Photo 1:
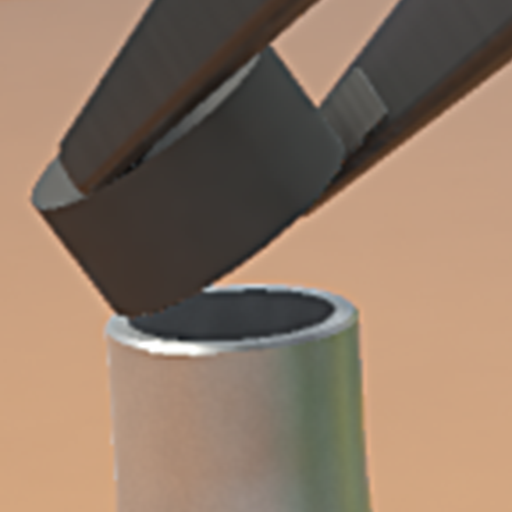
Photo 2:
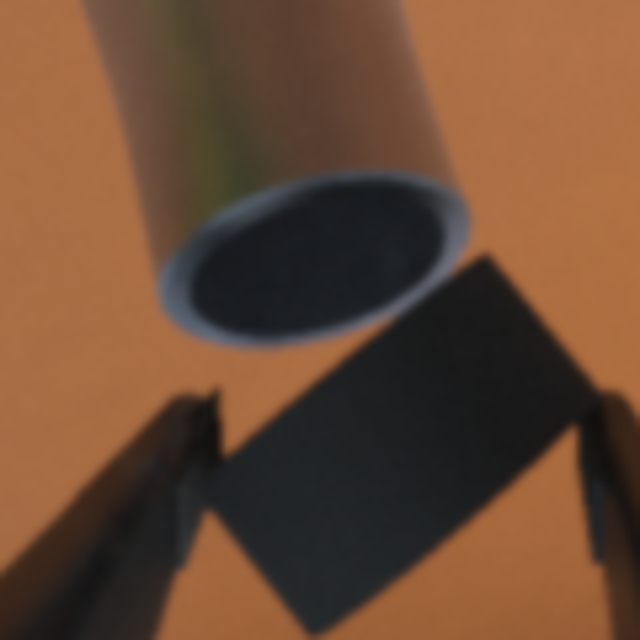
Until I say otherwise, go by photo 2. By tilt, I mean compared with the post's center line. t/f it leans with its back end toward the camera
false
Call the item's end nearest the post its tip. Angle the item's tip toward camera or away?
away
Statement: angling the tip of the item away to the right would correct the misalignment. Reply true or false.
true
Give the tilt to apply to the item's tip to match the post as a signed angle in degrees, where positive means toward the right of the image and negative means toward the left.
+23°
